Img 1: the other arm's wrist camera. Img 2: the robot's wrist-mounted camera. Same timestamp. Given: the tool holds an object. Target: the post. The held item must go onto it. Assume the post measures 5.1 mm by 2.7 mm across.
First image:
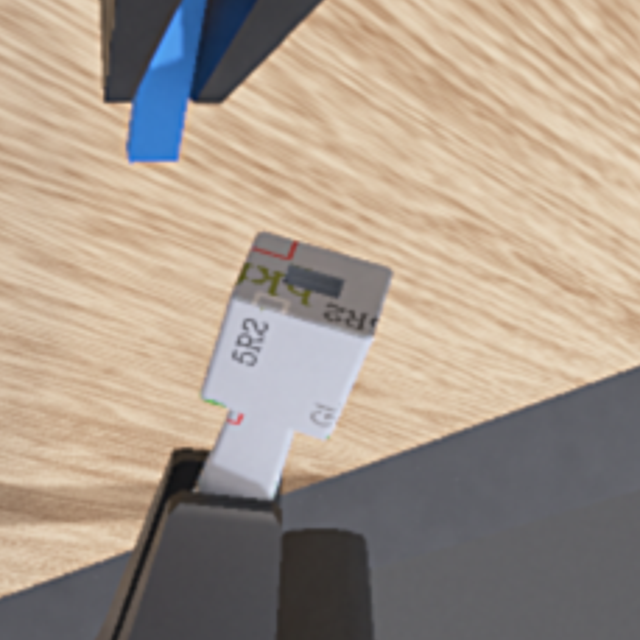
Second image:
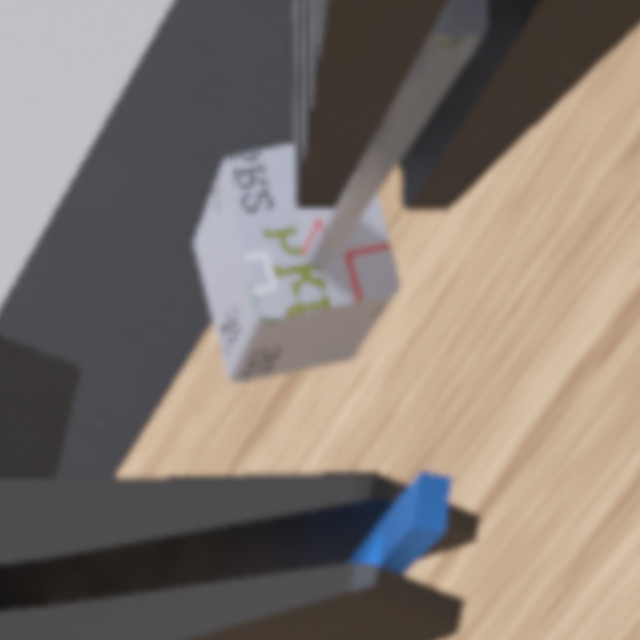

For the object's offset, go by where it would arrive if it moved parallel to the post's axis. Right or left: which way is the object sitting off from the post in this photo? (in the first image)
right
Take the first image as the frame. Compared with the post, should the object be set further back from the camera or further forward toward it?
Further back
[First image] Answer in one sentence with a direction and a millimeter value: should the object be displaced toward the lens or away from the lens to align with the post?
It should be displaced 12.1 mm away from the lens.
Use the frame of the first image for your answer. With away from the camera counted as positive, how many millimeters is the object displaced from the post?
-12.1 mm
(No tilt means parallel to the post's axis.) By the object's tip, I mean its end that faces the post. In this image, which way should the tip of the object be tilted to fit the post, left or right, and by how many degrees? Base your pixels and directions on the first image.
Left, 3 degrees
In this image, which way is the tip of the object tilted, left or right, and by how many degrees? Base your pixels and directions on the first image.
Right, 3 degrees
